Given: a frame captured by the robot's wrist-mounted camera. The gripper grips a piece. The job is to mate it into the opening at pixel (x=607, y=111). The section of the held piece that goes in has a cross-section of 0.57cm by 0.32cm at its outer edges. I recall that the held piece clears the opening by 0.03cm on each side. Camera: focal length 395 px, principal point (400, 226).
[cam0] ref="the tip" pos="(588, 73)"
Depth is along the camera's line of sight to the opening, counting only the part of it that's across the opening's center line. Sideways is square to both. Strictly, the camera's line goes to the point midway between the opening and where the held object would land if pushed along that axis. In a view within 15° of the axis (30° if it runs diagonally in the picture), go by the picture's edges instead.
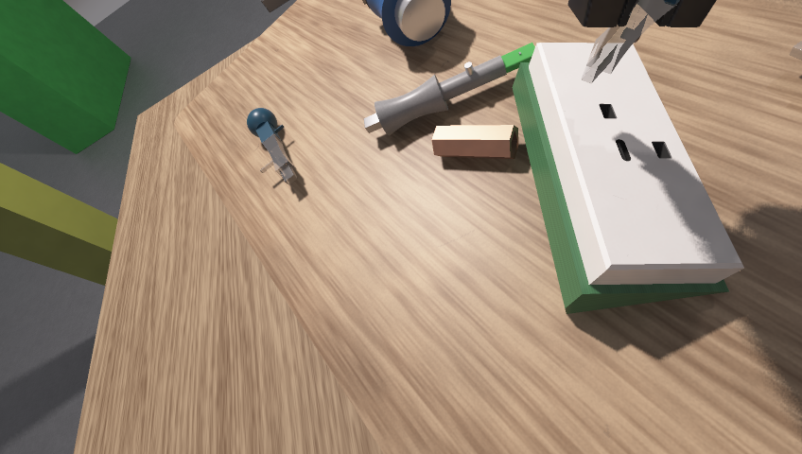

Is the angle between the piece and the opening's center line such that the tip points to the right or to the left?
Left

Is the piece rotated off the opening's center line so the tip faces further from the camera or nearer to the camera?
Further

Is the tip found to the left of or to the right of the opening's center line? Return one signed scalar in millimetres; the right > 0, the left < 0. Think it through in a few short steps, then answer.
Tip at (588, 73), opening at (607, 111)
Gap along the axis ≈ 13.1 mm
Pushed straight in, it lands at (571, 108)
Its miss has a component of 33.7 px to the left
Scale that way ≈ 3.26 px/mm
Offset = 33.7 / 3.26 = 10.3 mm
So: -10.3

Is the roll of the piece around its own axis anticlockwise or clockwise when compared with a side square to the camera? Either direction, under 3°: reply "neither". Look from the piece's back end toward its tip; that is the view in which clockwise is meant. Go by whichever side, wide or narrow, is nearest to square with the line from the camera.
Anticlockwise

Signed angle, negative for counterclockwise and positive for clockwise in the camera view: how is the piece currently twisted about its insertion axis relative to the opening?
24°

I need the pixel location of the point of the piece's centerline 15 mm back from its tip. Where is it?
(615, 42)

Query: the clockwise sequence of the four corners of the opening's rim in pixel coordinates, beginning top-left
(599, 104), (610, 104), (616, 118), (604, 118)

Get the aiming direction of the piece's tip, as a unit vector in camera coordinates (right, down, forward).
[0.02, 0.15, 0.99]

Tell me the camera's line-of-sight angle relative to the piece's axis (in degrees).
37°
